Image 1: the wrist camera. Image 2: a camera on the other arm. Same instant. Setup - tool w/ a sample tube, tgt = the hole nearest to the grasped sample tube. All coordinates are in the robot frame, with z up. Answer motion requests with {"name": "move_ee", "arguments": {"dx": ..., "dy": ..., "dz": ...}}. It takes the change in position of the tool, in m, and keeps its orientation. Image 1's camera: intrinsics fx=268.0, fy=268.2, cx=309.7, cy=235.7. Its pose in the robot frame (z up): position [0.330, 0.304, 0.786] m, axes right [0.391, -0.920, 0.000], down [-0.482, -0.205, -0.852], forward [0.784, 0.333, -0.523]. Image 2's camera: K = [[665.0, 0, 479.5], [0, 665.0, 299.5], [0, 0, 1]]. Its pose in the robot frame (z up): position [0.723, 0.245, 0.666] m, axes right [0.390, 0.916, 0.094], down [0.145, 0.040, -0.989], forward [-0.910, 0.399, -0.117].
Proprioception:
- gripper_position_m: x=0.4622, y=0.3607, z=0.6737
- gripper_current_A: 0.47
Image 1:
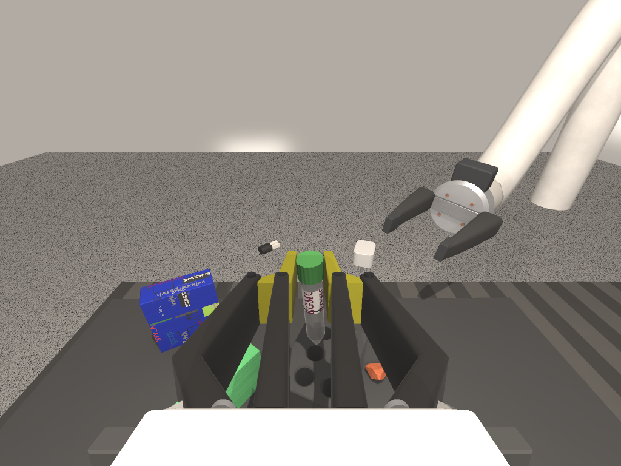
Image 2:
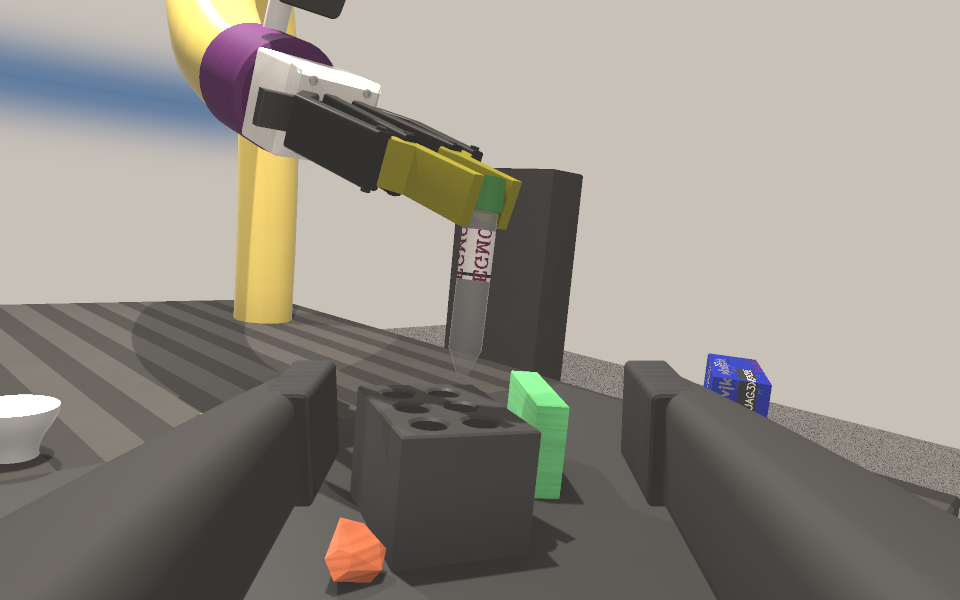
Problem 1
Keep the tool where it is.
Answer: {"name": "move_ee", "arguments": {"dx": 0.0000, "dy": 0.0000, "dz": 0.0000}}
